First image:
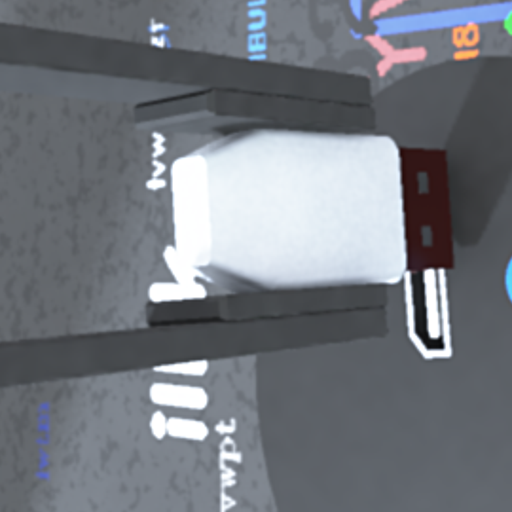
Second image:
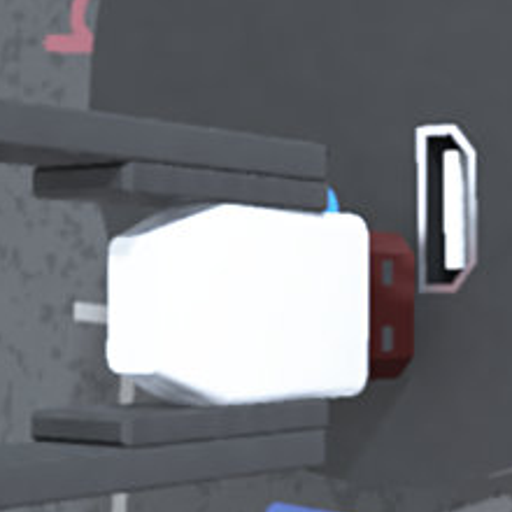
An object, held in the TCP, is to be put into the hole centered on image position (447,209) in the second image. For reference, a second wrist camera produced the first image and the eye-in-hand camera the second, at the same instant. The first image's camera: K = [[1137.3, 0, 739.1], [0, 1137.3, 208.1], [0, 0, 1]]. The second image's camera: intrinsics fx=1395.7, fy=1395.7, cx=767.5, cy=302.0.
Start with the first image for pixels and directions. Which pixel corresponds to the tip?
(438, 210)
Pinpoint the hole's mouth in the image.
(425, 290)
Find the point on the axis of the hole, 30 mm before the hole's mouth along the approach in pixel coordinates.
(199, 310)
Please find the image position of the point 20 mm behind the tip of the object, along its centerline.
(295, 211)
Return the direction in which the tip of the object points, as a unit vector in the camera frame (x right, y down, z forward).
[0.51, 0.00, 0.86]
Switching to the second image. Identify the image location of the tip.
(396, 305)
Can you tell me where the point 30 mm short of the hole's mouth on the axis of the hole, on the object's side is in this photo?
(214, 182)
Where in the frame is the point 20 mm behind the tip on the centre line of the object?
(245, 304)
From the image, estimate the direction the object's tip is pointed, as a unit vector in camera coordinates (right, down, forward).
[0.38, 0.01, 0.92]
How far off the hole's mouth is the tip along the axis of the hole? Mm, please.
1.6 mm
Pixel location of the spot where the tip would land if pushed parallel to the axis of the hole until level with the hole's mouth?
(406, 305)
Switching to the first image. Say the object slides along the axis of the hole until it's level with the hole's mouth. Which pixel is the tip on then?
(448, 210)
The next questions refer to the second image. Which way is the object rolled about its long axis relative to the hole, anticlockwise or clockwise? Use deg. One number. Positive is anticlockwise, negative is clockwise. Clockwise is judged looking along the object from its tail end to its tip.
-0.8
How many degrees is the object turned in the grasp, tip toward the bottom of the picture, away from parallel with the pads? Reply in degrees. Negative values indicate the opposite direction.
0.1
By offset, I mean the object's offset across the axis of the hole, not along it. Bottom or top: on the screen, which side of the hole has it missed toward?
bottom
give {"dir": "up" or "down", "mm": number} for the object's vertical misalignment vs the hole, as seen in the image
{"dir": "down", "mm": 9.6}
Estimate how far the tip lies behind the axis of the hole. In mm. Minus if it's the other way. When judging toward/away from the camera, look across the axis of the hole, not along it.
4.1
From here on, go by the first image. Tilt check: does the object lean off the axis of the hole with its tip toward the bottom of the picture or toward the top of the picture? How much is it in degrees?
0.0°
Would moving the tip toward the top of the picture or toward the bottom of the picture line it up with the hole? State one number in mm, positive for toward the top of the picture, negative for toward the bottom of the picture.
-9.5
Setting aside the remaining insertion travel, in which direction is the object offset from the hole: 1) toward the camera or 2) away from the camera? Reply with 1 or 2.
1
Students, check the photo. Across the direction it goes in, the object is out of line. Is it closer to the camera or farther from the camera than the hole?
Closer
